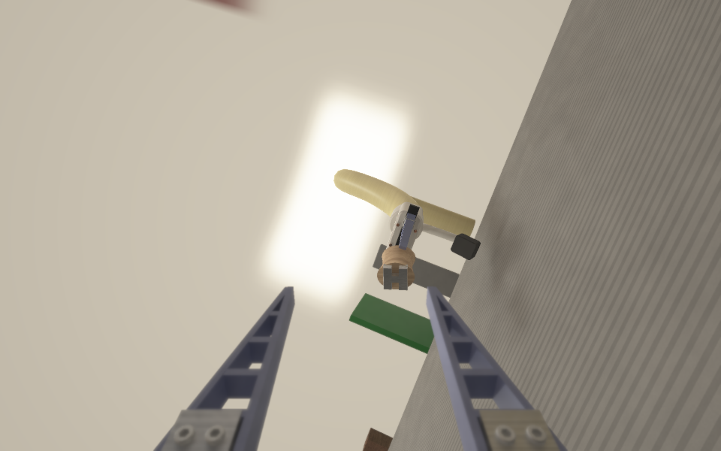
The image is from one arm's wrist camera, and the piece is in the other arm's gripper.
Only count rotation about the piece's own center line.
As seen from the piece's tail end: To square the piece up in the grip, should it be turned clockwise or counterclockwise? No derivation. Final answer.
counterclockwise

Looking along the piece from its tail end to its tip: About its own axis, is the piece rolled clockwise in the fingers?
yes

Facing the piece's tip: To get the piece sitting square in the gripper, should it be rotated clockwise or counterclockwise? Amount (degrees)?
clockwise, 19°
